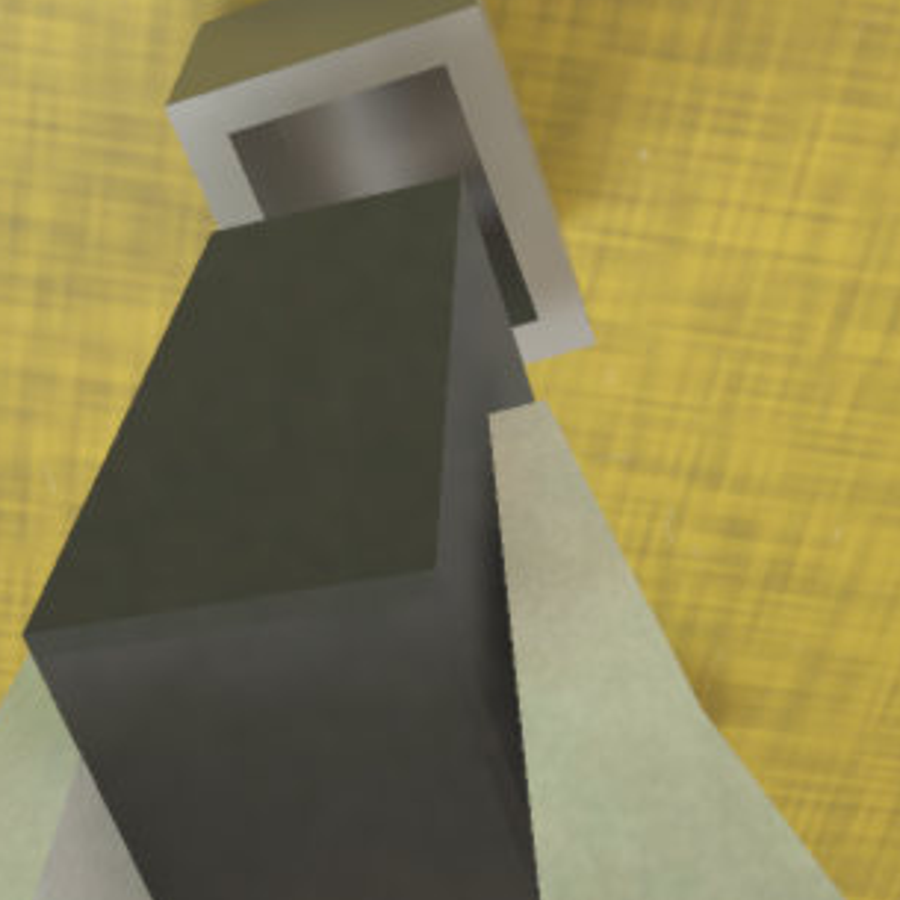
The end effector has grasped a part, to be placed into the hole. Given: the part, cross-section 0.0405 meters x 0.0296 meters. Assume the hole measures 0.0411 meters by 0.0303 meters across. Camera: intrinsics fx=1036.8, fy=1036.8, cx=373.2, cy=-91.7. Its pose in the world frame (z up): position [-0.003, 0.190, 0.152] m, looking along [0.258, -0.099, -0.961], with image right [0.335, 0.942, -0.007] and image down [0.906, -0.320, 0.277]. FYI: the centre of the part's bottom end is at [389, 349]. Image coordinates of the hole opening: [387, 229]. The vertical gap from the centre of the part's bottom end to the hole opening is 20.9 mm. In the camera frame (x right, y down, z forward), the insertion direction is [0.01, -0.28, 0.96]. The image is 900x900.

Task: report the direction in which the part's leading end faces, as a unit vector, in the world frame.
[0.05, 0.09, -0.99]

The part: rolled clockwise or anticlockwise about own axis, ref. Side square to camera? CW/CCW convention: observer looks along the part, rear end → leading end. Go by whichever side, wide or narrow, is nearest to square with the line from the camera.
Anticlockwise

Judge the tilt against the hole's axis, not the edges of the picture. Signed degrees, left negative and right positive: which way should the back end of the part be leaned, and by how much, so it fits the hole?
+6°

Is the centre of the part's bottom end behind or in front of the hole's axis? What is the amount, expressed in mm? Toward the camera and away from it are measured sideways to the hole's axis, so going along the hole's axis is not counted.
2.3 mm behind

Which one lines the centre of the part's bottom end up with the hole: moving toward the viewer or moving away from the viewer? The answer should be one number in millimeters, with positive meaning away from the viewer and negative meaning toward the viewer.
-2.3

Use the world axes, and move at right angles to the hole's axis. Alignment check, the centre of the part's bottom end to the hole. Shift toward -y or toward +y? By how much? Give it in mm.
0.7 mm +y

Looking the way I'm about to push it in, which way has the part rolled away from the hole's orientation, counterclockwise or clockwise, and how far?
Clockwise, 2°.

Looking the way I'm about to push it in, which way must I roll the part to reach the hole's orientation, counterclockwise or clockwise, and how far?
Counterclockwise, 2°.

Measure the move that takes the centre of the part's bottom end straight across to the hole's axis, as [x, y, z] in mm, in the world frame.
[-2.2, 0.7, 0.0]
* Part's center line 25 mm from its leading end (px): [362, 527]
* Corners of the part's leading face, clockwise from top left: [225, 232], [455, 179], [549, 463], [330, 501]
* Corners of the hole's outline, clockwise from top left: [227, 133], [445, 63], [539, 320], [334, 380]
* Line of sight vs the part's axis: 38°
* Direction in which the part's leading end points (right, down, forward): [0.11, -0.26, 0.96]
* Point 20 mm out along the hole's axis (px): [388, 327]
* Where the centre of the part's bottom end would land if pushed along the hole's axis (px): [388, 244]
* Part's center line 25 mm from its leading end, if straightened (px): [391, 532]
